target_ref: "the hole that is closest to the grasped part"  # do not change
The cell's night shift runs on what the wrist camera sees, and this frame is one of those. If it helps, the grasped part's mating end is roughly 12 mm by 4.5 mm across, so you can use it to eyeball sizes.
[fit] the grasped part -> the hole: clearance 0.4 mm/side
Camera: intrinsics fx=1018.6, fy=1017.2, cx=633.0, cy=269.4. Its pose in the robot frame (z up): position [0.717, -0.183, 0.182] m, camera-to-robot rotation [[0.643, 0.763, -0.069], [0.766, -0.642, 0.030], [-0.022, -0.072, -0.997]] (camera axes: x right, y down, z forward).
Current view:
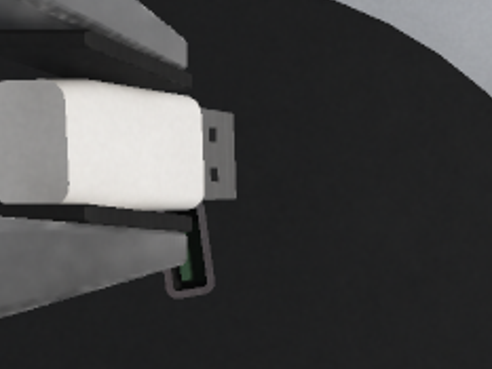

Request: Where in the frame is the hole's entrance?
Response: (185, 248)
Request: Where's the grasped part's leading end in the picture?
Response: (220, 156)
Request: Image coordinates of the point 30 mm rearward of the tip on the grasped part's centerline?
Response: (75, 146)
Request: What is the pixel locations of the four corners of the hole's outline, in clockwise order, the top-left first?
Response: (163, 210), (196, 204), (208, 286), (174, 292)
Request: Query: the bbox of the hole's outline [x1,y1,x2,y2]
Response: [163, 204, 208, 292]
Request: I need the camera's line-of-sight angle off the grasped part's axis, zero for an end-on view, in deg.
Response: 29.7°
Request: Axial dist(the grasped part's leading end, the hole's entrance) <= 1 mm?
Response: no
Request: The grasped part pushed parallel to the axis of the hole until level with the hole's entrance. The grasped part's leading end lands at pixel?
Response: (262, 174)
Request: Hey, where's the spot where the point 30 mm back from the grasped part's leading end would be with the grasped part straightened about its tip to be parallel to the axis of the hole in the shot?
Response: (104, 106)
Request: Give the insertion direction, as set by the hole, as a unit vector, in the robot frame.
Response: [0.00, 0.00, -1.00]
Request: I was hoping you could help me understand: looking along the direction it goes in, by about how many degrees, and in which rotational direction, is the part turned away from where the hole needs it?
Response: 9.9° clockwise
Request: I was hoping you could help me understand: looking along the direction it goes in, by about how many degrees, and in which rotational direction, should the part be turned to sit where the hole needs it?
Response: 9.9° counterclockwise
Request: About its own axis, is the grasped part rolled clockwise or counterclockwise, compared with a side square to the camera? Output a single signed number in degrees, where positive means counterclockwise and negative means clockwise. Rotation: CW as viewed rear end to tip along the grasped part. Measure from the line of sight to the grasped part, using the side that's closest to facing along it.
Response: 4.3
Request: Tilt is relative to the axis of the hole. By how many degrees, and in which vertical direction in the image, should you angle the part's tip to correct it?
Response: 9.9° down
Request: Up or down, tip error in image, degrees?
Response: Up 9.9°
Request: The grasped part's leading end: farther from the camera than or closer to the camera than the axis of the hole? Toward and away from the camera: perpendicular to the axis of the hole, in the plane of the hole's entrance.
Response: closer
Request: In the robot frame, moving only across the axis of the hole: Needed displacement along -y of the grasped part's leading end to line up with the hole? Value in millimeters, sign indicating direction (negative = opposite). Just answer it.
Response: 16.2
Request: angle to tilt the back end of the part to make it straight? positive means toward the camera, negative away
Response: +3.7°
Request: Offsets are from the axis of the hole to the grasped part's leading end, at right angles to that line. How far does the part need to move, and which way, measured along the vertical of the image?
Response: 14.3 mm toward the bottom
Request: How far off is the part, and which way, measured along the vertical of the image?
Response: 14.3 mm toward the top
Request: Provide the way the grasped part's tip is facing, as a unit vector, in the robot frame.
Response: [-0.04, 0.18, -0.98]
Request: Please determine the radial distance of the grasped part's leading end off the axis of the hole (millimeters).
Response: 16.3 mm
